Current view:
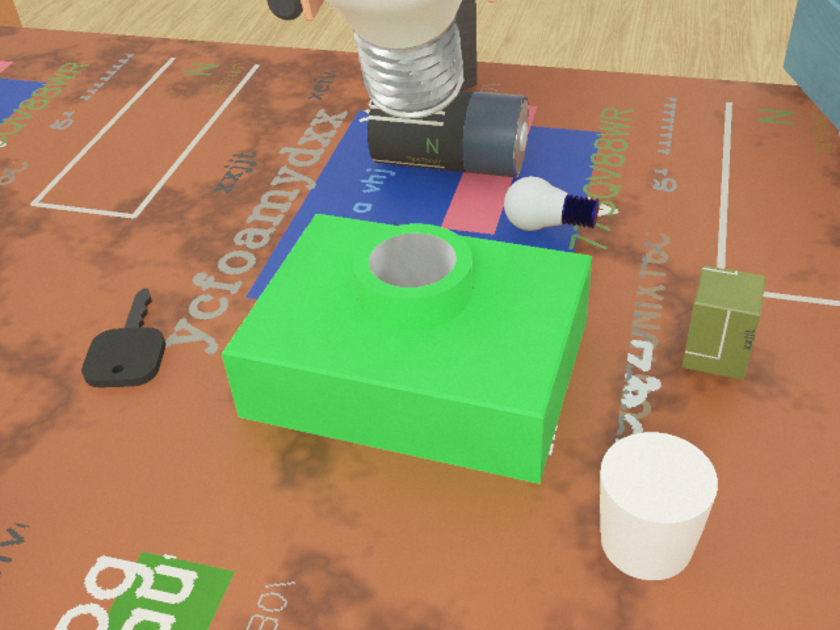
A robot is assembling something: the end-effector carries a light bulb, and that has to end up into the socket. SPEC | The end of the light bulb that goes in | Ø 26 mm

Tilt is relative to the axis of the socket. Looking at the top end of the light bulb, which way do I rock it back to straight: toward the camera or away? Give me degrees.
Away from the camera, 19.5°
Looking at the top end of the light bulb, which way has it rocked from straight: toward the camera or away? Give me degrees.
Toward the camera, 19.5°
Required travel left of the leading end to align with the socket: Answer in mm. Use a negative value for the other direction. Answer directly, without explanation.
4
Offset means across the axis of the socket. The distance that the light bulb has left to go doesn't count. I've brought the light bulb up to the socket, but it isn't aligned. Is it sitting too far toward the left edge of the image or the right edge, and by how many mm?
The right edge, 4 mm
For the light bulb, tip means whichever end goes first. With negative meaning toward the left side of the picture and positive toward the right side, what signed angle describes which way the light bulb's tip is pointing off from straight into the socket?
+4.0°
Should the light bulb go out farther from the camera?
Yes
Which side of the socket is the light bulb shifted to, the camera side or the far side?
The camera side, 2 mm.
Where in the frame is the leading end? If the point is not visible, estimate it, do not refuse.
(414, 82)
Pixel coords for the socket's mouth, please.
(412, 259)
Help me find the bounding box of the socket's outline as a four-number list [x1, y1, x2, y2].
[369, 233, 455, 287]
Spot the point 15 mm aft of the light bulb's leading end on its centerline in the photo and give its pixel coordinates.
(408, 40)
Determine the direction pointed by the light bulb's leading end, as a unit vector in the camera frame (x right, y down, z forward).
[0.11, 0.47, 0.88]
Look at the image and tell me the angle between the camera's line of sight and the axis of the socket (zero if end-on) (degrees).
51.5
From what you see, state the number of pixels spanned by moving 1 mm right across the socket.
3.3
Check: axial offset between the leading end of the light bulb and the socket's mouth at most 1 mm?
No
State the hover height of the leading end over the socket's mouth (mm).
60
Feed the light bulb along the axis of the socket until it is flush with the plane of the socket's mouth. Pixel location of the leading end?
(426, 263)
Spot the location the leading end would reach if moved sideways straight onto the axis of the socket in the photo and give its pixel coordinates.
(398, 79)
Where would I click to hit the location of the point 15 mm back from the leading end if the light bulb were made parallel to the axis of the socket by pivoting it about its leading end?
(411, 28)
